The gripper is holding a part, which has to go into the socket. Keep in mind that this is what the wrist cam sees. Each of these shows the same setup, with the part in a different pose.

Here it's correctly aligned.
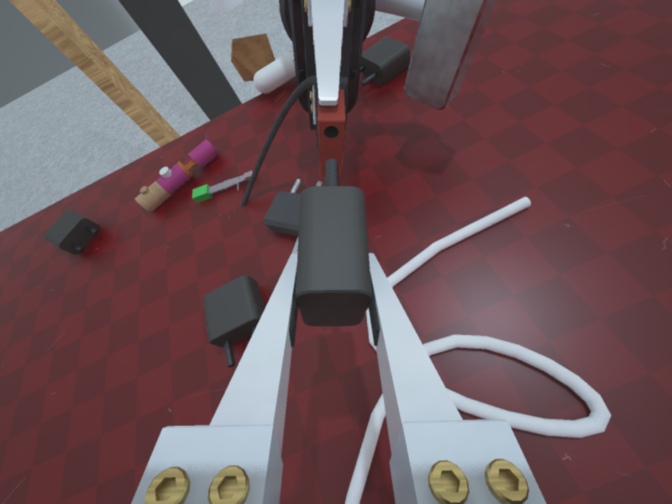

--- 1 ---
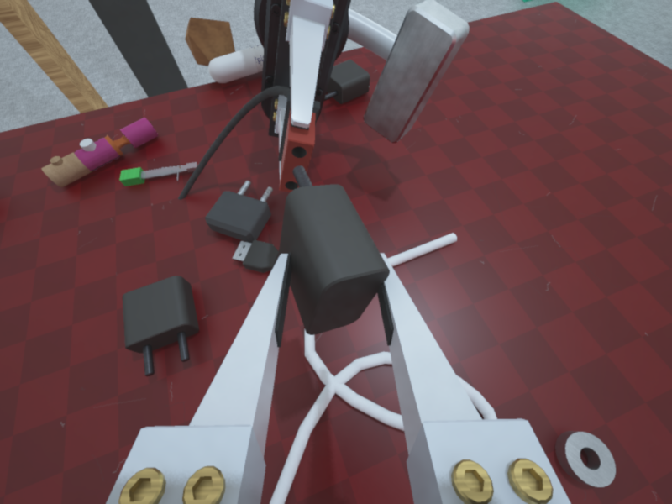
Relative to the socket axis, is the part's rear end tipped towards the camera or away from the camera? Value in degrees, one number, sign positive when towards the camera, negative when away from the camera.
8
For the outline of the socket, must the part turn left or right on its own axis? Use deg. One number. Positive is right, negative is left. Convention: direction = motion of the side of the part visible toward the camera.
1
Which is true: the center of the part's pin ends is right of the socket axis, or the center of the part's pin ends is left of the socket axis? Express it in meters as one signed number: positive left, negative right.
0.000
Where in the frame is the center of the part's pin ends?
(294, 190)
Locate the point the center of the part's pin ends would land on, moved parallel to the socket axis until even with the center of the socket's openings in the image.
(296, 166)

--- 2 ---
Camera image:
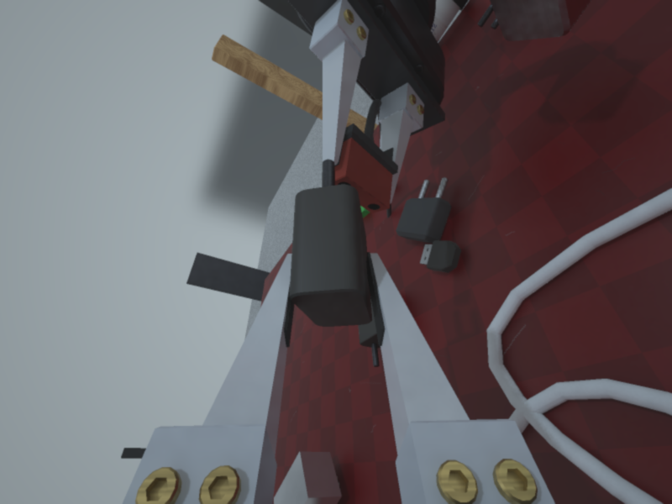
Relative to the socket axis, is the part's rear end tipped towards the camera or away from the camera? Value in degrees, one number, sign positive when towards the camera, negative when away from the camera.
9
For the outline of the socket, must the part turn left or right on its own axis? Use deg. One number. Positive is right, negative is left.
-33
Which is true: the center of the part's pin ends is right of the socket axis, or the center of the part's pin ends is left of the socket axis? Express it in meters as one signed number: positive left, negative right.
0.011
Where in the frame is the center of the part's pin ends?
(333, 181)
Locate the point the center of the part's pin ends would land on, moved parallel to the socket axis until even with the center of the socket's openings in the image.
(334, 175)

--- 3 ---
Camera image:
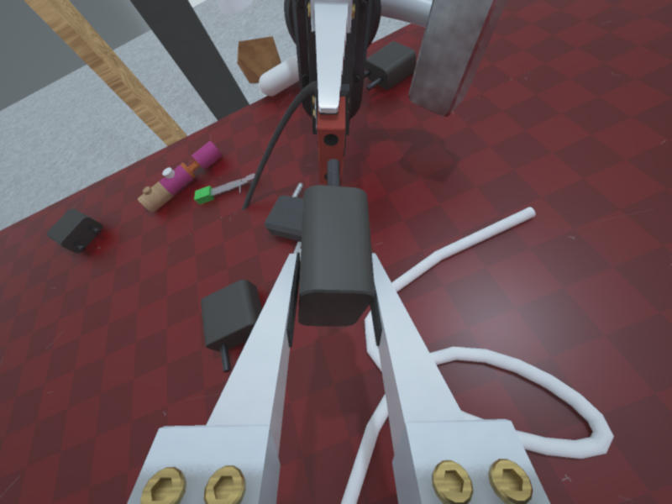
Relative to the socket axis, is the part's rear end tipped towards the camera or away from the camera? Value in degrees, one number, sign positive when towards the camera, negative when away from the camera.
0
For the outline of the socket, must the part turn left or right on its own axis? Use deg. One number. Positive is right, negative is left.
-6
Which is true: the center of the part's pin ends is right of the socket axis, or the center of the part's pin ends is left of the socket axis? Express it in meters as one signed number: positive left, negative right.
0.000
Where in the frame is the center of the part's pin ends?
(330, 181)
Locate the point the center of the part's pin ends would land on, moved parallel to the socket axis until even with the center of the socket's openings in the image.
(331, 160)

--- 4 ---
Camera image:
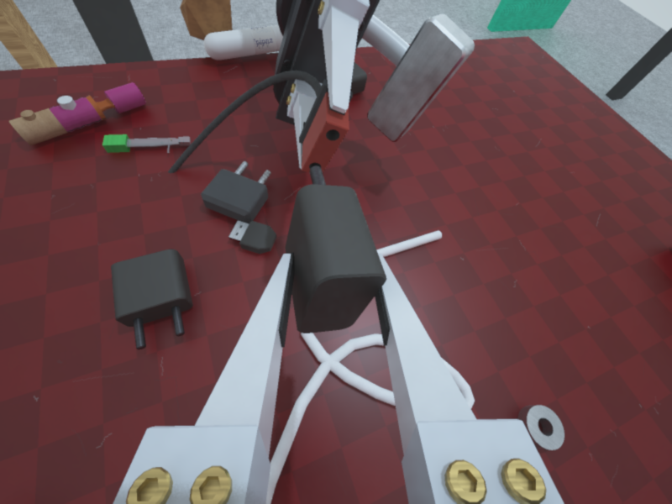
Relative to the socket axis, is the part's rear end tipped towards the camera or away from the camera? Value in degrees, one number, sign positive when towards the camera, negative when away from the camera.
8
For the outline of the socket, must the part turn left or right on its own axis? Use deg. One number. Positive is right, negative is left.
8
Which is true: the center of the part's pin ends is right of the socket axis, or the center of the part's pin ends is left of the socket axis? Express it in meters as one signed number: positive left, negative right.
0.005
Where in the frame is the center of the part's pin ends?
(310, 190)
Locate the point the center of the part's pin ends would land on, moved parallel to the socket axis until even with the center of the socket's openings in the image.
(311, 148)

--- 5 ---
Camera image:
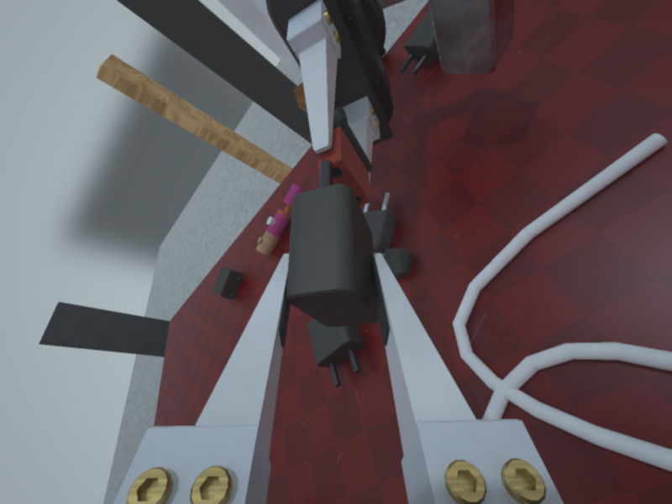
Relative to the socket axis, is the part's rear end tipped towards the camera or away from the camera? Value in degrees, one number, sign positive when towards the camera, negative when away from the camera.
0
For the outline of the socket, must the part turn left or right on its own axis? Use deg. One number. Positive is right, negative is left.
-9
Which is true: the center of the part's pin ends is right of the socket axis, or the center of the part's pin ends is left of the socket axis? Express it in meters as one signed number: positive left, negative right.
0.004
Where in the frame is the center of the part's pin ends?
(335, 181)
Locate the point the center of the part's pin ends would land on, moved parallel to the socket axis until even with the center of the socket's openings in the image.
(335, 172)
